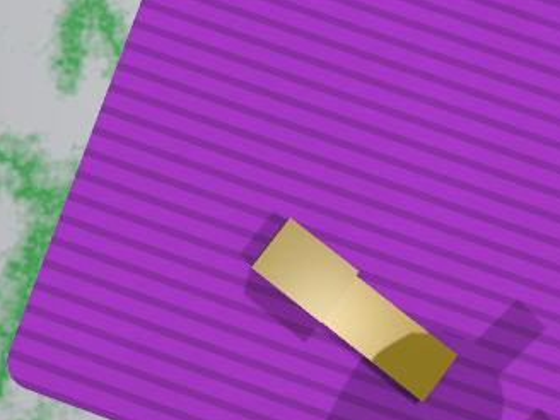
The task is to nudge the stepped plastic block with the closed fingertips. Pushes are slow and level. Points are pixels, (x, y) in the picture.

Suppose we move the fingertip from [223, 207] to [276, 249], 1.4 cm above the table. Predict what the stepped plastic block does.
It slides along with almost no turn.
